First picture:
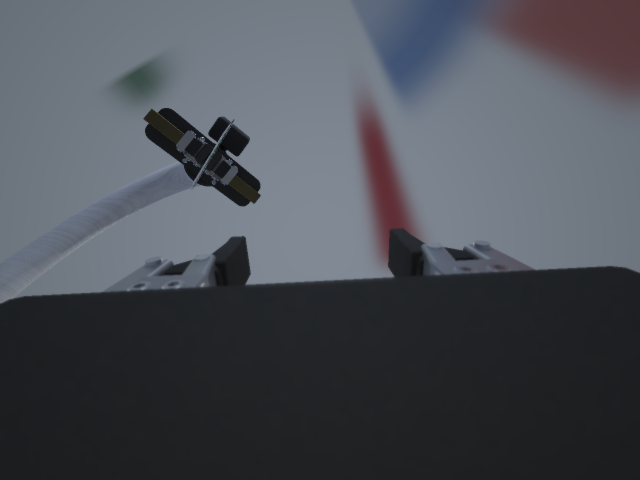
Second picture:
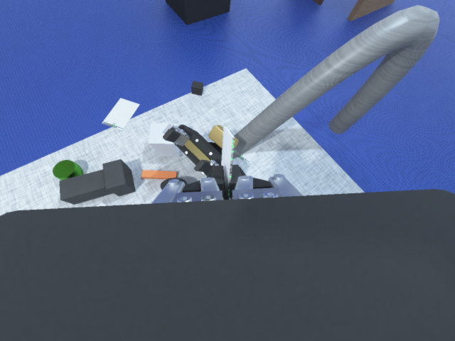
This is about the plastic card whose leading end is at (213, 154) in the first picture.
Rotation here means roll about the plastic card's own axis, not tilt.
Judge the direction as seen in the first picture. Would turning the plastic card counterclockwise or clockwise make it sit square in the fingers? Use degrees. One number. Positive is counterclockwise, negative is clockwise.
-7

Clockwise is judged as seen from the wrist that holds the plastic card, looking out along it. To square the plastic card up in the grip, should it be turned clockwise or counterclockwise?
Counterclockwise

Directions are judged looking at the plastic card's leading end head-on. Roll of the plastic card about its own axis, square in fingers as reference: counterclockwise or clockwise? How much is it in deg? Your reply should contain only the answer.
7 degrees counterclockwise

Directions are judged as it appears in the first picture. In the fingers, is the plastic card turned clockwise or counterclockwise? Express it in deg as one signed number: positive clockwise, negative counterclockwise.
-7

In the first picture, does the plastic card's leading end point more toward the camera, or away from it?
Toward
